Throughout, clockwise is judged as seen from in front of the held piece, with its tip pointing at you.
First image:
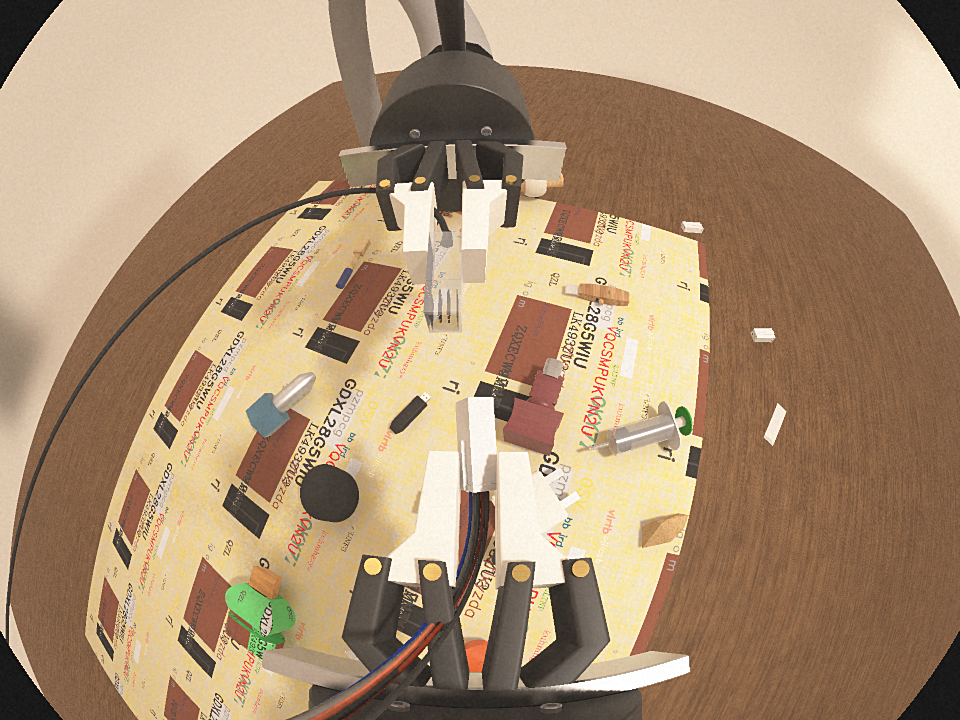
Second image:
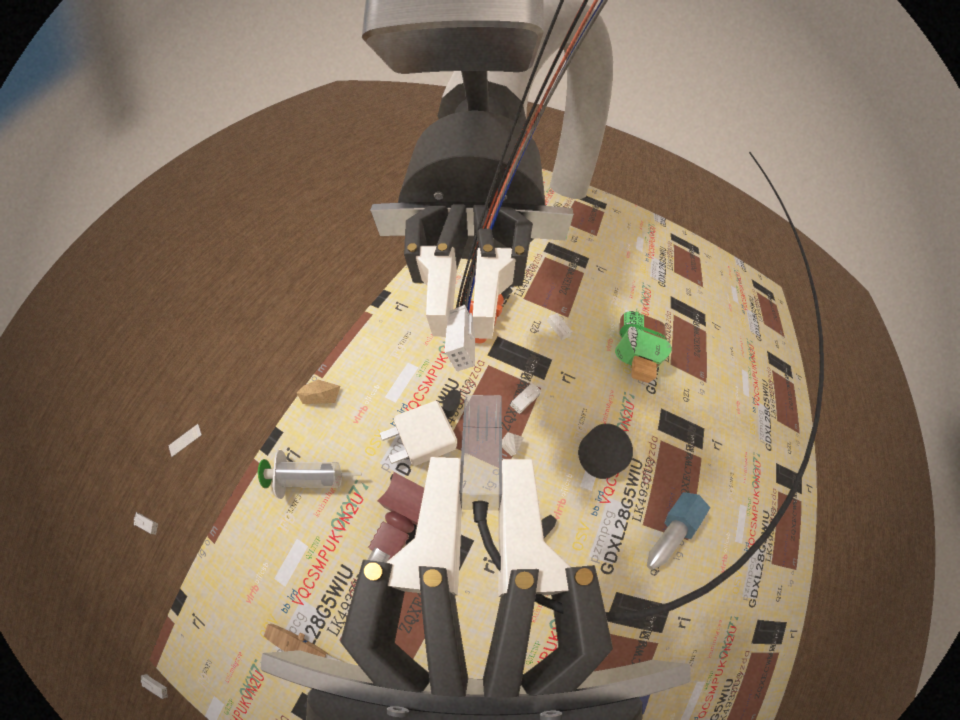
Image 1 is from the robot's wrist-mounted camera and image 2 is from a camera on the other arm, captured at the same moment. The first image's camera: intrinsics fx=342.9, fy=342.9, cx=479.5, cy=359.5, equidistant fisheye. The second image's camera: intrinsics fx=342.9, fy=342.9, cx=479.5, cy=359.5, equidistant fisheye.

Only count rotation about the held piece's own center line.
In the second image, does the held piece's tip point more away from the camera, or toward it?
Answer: Toward
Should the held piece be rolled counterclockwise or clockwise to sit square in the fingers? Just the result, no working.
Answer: Clockwise
